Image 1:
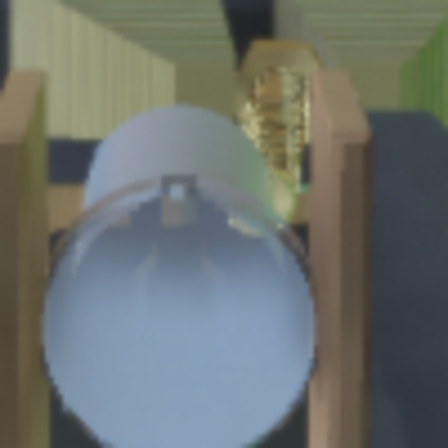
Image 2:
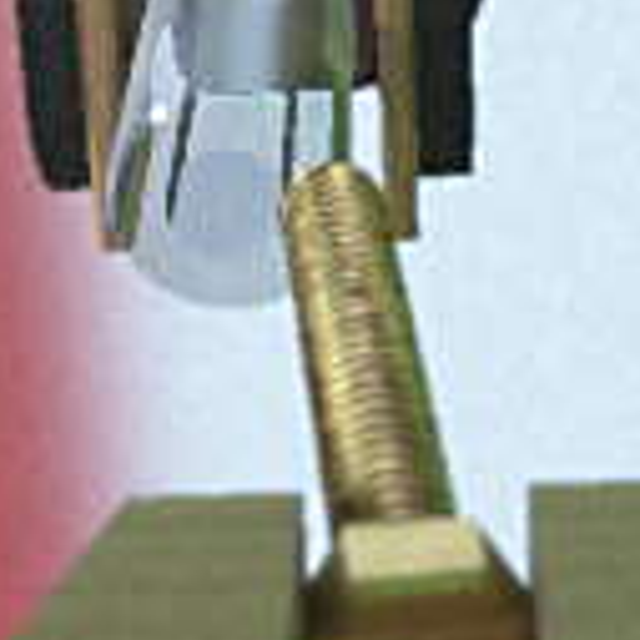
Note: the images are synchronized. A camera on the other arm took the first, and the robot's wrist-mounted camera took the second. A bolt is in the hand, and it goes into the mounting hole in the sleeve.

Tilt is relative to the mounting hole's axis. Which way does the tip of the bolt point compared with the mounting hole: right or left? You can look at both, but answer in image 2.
Left

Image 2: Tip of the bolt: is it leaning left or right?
Left.

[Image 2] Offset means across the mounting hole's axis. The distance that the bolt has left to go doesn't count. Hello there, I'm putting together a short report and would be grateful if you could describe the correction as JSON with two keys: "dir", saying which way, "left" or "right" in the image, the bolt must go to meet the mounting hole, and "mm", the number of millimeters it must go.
{"dir": "left", "mm": 5}

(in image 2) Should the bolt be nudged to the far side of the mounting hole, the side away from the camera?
Yes

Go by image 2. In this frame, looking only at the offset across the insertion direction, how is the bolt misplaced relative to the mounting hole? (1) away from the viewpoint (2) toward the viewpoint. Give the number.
2

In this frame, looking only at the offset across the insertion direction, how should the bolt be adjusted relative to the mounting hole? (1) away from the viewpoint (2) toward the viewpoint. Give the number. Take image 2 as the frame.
1
